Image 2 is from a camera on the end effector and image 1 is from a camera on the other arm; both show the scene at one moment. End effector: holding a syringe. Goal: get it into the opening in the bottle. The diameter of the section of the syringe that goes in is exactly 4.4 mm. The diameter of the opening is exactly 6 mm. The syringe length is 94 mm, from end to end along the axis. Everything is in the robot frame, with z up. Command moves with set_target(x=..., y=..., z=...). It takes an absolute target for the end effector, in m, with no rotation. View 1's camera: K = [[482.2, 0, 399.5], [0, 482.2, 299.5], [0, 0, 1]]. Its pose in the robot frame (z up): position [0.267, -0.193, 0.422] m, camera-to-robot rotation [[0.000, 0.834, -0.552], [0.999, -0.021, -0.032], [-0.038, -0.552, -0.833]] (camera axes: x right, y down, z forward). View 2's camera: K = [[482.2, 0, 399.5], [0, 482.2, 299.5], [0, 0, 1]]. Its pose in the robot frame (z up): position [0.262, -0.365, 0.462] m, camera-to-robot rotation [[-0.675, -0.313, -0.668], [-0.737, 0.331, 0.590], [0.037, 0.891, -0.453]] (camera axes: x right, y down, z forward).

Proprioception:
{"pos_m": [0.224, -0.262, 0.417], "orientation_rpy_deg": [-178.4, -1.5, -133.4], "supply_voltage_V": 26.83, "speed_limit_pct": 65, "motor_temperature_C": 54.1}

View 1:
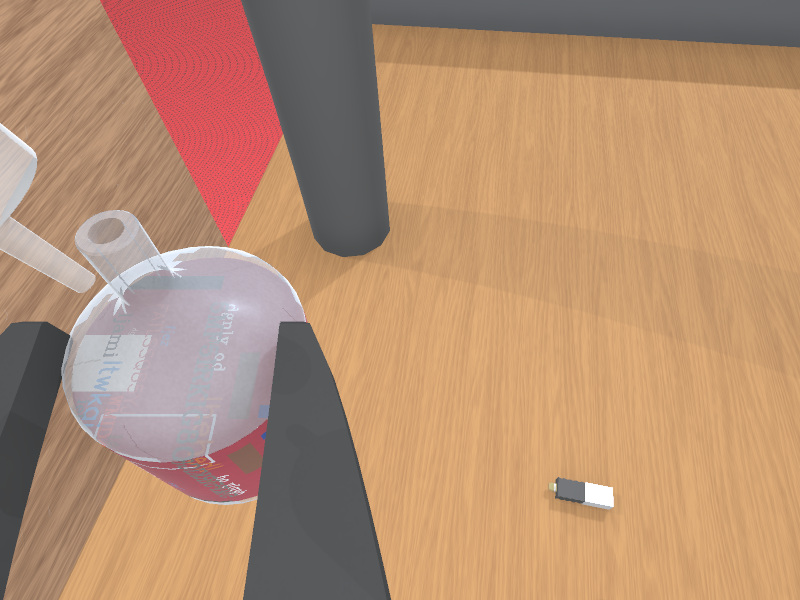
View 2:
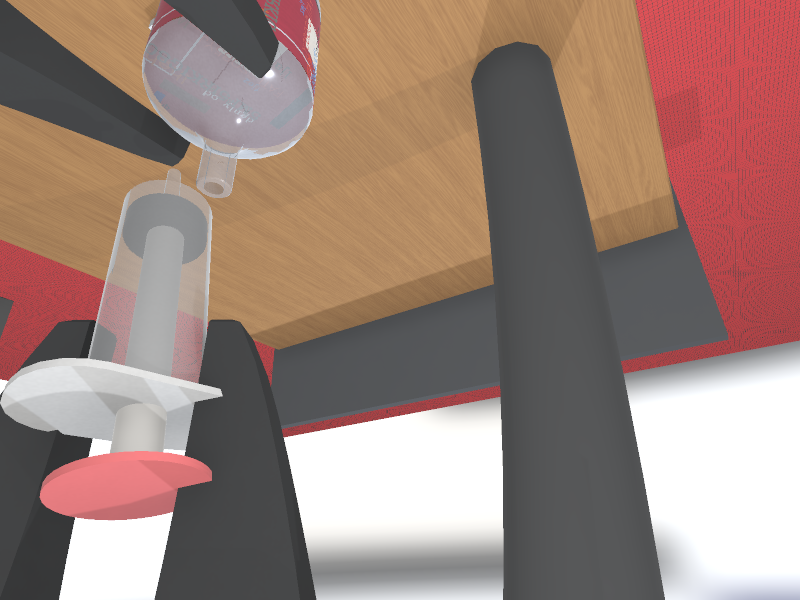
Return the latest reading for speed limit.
65%
